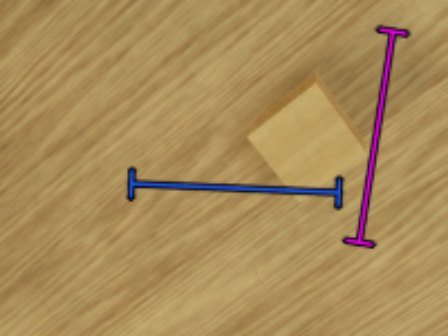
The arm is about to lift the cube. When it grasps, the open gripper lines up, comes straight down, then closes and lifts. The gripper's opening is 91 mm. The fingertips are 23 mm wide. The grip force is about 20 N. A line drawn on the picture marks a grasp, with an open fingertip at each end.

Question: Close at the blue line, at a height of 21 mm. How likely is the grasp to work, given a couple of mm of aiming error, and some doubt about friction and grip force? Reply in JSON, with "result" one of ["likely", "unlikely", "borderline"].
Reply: {"result": "unlikely"}
